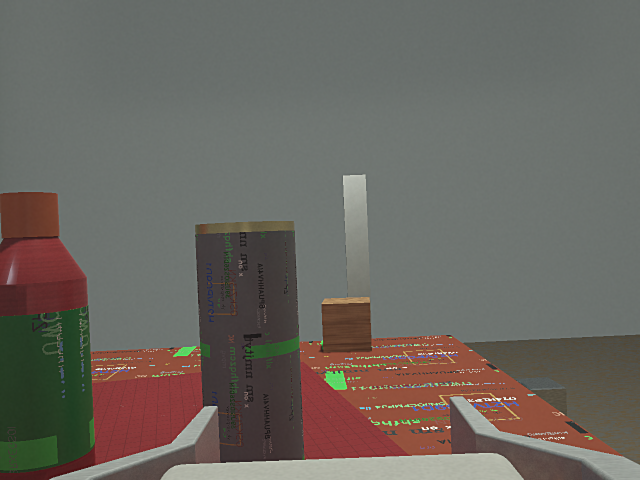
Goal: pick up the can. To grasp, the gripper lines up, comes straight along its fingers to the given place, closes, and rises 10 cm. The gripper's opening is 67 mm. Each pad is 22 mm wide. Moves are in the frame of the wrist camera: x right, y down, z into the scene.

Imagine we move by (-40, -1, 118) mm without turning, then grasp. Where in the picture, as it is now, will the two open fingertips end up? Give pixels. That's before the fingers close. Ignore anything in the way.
(179, 357) and (314, 351)

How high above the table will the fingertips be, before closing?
68 mm

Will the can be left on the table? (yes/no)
yes

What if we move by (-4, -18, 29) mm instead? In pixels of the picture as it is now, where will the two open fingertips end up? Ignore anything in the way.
(223, 359) and (420, 352)

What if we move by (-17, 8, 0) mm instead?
(159, 470) and (390, 461)

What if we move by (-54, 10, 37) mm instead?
(85, 434) and (274, 427)

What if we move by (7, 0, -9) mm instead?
(238, 456) and (483, 447)

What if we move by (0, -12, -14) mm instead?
(210, 417) and (462, 407)
